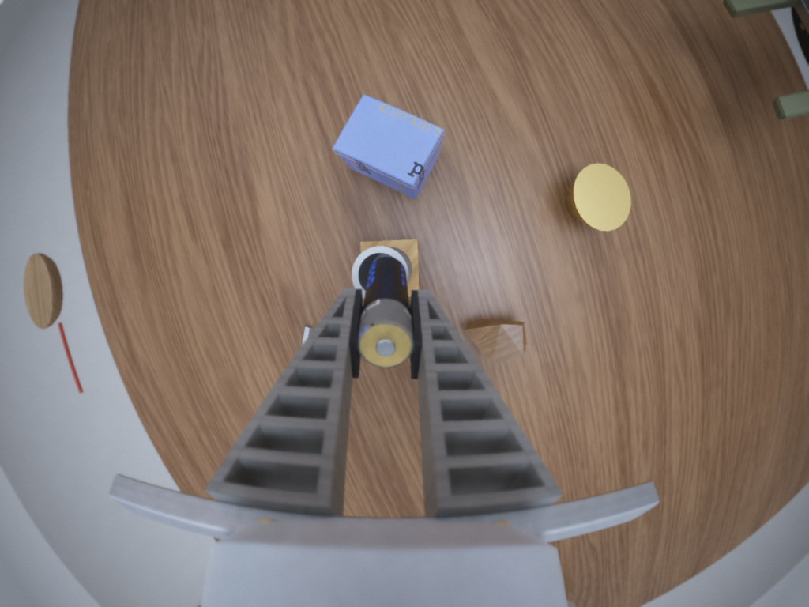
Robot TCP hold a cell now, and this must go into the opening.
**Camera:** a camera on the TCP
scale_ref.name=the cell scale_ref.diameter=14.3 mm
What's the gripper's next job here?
Swing the cell's tail end 5° left and 17° toward the top of the picture, pivoting on its tip. Shift the cell 3.1 mm left. Then guide it straight in.
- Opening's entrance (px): (379, 274)
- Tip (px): (387, 274)
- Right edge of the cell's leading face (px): (405, 273)
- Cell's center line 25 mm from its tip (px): (386, 302)
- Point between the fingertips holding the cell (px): (386, 307)
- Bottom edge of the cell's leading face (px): (387, 291)
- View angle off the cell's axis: 21°
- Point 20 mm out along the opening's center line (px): (372, 279)
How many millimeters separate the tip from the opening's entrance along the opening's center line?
Can't tell exactly when looking along the axis: roughly 0 to 15 mm. A side view would help.
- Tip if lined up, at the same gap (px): (379, 275)
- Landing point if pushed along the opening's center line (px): (387, 273)
